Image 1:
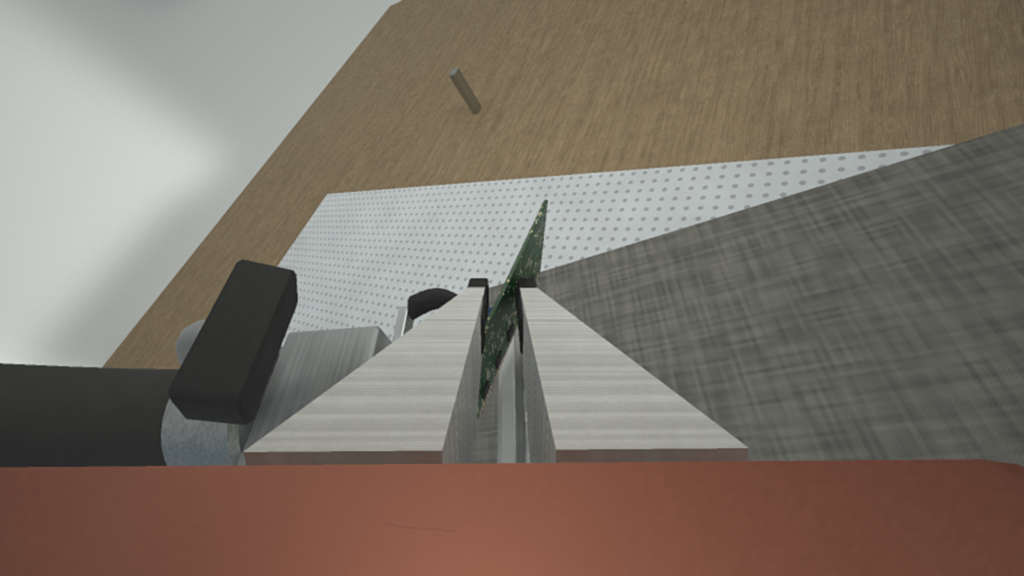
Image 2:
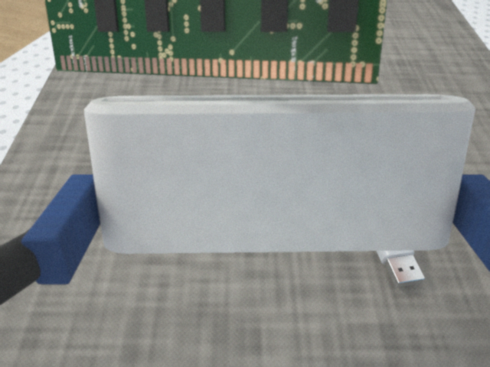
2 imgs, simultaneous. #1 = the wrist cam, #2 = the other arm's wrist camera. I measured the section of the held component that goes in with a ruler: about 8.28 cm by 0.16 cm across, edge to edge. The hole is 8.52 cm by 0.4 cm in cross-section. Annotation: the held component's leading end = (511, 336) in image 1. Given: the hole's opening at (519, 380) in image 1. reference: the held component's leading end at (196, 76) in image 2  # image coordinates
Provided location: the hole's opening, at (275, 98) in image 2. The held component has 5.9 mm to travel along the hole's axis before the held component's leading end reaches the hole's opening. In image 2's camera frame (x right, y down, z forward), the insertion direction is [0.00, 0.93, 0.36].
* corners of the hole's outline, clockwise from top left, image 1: (513, 302), (521, 302), (526, 482), (516, 482)
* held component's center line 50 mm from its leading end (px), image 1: (512, 270)
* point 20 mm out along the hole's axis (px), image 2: (277, 12)
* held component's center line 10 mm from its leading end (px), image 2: (194, 31)
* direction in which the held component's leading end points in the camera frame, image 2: [0.00, 0.93, 0.36]
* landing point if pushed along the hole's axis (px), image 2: (197, 101)
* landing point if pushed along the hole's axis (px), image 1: (511, 342)
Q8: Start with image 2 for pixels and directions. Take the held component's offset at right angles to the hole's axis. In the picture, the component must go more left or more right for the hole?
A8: More right
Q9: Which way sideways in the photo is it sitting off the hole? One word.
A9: left
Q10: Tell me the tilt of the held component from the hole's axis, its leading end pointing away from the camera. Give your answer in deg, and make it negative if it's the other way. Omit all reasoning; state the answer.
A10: 0.3
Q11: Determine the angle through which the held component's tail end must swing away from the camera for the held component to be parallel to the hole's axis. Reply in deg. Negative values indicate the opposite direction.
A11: 0.3
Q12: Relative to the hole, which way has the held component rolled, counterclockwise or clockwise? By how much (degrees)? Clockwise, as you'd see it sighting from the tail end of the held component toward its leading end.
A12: clockwise, 21.1°
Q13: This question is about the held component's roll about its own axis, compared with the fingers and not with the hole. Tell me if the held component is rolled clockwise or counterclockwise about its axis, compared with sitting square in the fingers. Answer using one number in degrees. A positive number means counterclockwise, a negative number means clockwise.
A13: -21.1
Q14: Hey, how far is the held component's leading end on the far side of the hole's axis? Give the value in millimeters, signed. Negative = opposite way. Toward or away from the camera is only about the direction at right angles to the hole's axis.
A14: -3.2
